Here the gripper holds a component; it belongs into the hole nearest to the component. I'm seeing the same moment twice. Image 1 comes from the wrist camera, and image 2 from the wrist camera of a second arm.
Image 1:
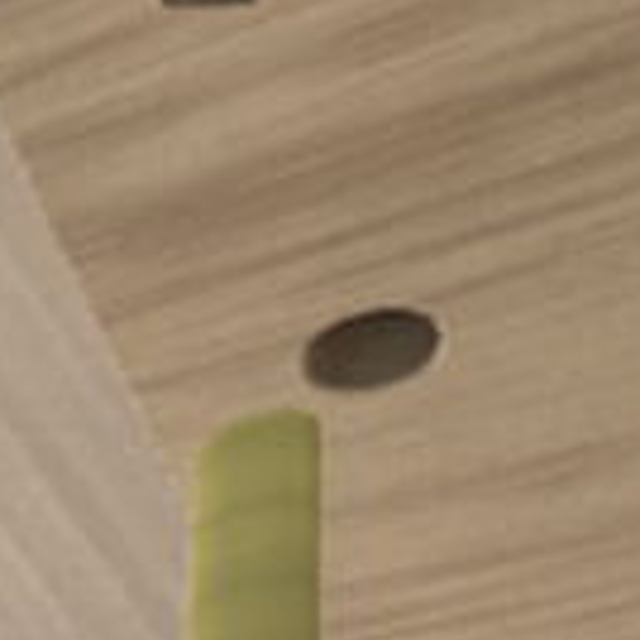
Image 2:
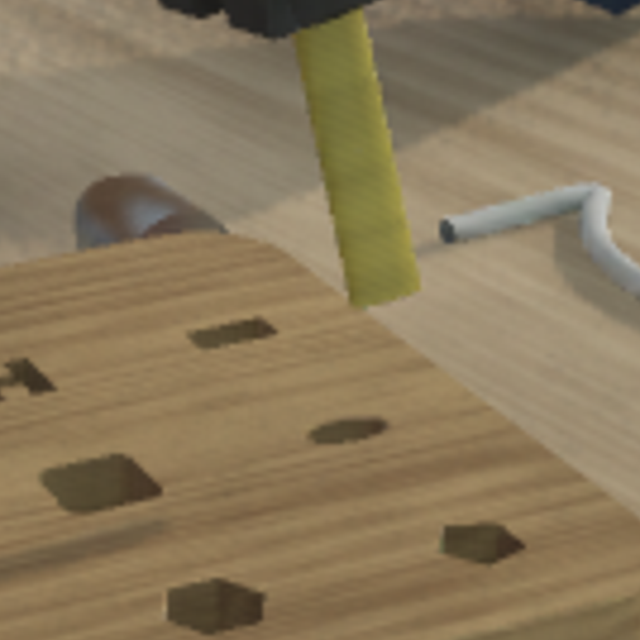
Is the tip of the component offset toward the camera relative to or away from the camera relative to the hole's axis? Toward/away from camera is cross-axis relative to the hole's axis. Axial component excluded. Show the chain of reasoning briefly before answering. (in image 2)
Image 2: tip at (386, 298), hole at (344, 429)
Image 1: tip at (256, 440), hole at (371, 352)
Let g be the gap along the axis, d the offset away from image 2's camera, and s the offset to the right in image 2
s ≈ 4.0 mm
In image 2 it looks 12.7 mm out along the axis: 0.89 g + 0.45 d = 12.7
In image 1 it looks 6.4 mm out along the axis: 0.49 g + 0.86 d + 0.16 s = 6.4
Solving: g = 15.3 mm, d = -2.0 mm
So: toward

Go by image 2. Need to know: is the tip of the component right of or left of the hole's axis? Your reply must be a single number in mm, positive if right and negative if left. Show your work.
Tip at (386, 298), hole at (344, 429)
Gap along the axis ≈ 15.2 mm
Pushed straight in, it lands at (385, 438)
Its miss has a component of 41.0 px right
Scale that way ≈ 10.24 px/mm
Offset = 41.0 / 10.24 = 4.0 mm
So: 4.0

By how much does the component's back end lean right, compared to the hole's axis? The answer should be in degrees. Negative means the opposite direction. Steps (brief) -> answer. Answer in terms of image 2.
Tip at (386, 298)
20 mm back along its center line: (343, 98)
If it were straight, that would be at (387, 104)
The difference has a component of 44.0 px left
At about 10.76 px/mm, that's 44.0 / 10.76 = 4.1 mm
Its back end leans asin(4.1 / 20) = 12° that way, so its tip points right
So: -12

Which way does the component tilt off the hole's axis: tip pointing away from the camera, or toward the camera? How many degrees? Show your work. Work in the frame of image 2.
If it were straight, the component would be seen about 66° from end-on
It's seen about 78° from end-on
Its back end leans 78 - 66 = 12° away from the camera, so its tip points toward the camera
So: toward, 12°
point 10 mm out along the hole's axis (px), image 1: (341, 435)
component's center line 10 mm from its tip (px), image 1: (253, 573)
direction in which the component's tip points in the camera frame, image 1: [0.07, -0.80, 0.60]
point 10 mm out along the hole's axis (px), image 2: (344, 338)
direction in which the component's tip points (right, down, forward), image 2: [0.24, 0.96, 0.14]
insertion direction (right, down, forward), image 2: [0.08, 0.92, 0.38]
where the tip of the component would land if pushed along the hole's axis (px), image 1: (309, 313)
